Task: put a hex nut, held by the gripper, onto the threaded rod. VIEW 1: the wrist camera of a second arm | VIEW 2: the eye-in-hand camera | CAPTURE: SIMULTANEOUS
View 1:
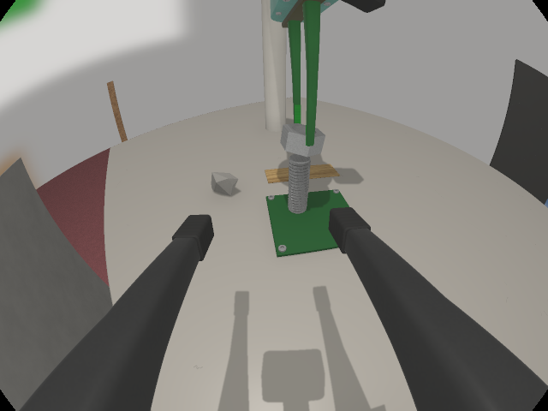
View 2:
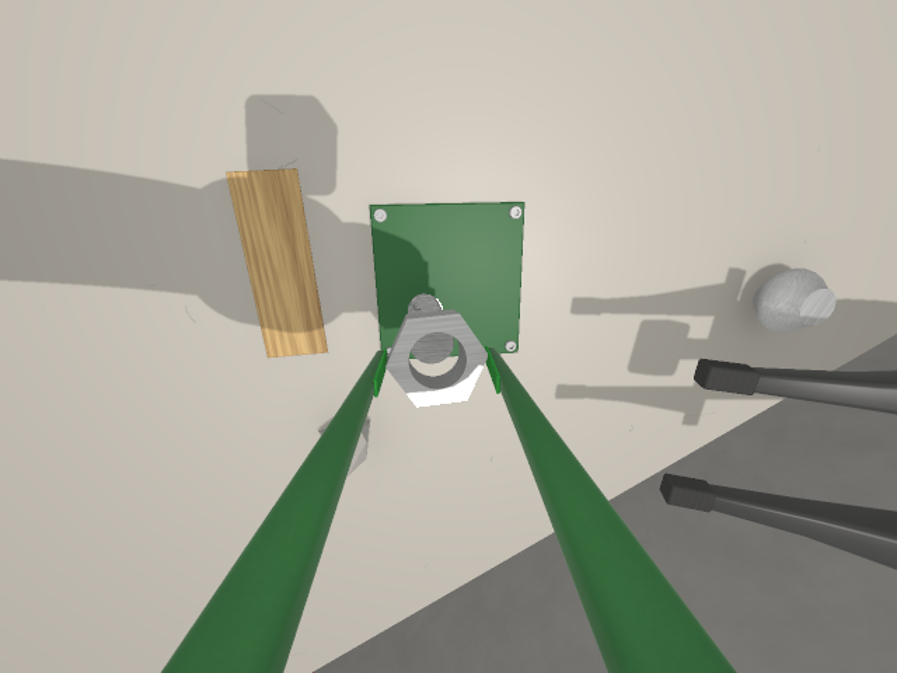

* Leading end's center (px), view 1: [300, 147]
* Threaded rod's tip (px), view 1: [299, 157]
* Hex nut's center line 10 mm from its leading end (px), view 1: [302, 137]
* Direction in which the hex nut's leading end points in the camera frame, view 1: [-0.13, 0.78, 0.62]
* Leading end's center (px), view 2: [433, 351]
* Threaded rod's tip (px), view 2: [432, 343]
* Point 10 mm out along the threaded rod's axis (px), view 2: [433, 351]
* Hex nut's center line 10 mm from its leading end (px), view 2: [436, 356]
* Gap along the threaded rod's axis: 9.4 mm
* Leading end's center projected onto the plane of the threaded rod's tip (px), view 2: [432, 343]
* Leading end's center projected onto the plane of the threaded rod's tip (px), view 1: [299, 157]

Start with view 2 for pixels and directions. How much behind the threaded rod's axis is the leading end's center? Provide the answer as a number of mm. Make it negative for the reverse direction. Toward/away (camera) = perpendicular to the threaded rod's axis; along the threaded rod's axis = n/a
0.0

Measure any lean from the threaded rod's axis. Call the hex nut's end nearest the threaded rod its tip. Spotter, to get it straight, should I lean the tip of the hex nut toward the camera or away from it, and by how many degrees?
Toward the camera, 9°

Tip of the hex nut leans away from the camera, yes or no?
Yes
